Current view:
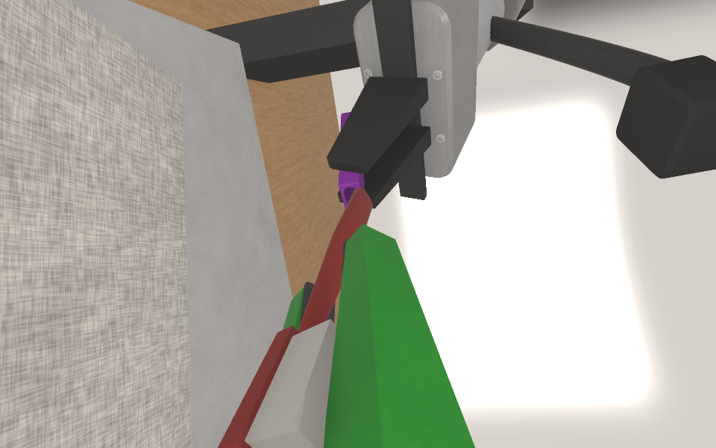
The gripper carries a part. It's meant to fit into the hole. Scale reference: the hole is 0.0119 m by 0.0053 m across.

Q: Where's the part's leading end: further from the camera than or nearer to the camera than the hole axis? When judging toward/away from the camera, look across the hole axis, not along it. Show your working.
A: Leading end at [365, 195], hole at [352, 198]
Gap along the axis ≈ 1.3 mm
Pushed straight in, it lands at [364, 193]
Its miss has a component of 5.0 px nearer to the camera
Scale that way ≈ 1.92 px/mm
Offset = 5.0 / 1.92 = 2.6 mm
=> Nearer
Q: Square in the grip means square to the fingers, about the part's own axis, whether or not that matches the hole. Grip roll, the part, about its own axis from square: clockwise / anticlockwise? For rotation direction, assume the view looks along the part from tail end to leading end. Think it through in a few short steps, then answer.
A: Across its leading end, its midline runs from [360, 188] to [369, 201]
Square in the fingers, that would run from [358, 190] to [371, 199]
So it's rolled about 19° clockwise
=> Clockwise
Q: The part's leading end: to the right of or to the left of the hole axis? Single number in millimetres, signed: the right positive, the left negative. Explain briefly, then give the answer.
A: Leading end at [365, 195], hole at [352, 198]
Gap along the axis ≈ 1.3 mm
Pushed straight in, it lands at [364, 193]
Its miss has a component of 12.8 px to the right
Scale that way ≈ 2.52 px/mm
Offset = 12.8 / 2.52 = 5.1 mm
=> 5.1
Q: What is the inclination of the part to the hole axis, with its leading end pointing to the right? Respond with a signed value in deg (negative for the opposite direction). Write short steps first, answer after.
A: Leading end at [365, 195]
50 mm back along its center line: [338, 260]
If it were straight, that would be at [369, 304]
The difference has a component of 29.6 px to the left
At about 3.48 px/mm, that's 29.6 / 3.48 = 8.5 mm
Its tail end leans asin(8.5 / 50) = 10° that way, so its leading end points to the right
=> 10
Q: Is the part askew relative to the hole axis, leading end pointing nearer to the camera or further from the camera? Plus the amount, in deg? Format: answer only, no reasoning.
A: 19° further
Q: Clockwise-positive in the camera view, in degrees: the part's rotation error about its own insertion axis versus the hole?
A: -25°
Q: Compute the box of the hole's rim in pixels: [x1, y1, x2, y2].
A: [343, 186, 360, 209]
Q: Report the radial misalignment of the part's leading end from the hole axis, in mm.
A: 5.7
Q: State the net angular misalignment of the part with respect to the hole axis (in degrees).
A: 22
